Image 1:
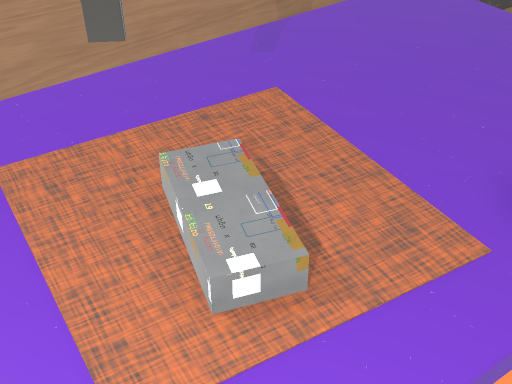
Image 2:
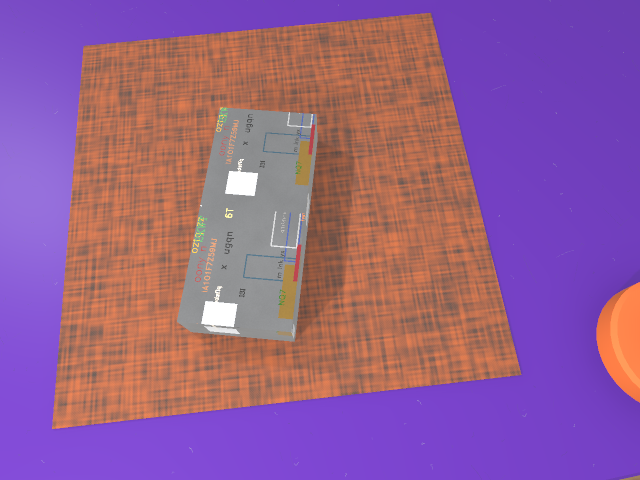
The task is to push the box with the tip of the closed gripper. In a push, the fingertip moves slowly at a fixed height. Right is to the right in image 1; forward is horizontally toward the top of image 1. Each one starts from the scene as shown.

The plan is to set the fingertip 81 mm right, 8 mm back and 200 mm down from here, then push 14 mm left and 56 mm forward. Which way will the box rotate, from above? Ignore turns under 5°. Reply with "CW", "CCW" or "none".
none

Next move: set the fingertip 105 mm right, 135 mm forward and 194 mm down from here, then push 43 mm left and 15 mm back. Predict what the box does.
It slides along with almost no turn.

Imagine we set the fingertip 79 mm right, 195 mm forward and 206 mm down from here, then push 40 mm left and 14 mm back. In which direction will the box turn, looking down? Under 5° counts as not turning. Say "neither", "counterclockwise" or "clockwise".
counterclockwise

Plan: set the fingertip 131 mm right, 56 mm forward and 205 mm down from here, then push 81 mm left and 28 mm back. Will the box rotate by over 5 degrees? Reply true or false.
true

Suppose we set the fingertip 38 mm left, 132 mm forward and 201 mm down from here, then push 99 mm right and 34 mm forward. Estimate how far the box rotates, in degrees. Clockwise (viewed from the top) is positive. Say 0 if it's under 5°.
40

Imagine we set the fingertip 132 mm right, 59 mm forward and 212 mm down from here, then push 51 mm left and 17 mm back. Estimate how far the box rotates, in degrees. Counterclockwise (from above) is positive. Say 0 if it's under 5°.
-19

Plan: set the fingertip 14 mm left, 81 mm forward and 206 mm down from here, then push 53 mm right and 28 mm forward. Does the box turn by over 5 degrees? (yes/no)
no

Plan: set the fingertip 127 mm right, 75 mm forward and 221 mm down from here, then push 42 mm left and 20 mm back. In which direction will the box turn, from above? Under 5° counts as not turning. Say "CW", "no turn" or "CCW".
CW

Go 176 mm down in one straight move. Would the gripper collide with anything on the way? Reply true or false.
false

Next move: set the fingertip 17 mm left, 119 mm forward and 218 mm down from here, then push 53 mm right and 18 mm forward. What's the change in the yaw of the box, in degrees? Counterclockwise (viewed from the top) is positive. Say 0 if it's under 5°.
-23

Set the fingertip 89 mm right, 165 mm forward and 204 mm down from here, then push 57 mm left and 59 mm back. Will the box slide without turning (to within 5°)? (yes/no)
no

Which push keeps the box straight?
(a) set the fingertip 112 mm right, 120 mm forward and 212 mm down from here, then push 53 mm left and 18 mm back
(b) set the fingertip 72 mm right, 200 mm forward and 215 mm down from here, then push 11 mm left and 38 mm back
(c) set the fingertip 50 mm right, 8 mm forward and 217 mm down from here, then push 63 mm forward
(c)

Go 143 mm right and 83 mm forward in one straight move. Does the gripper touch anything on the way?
No
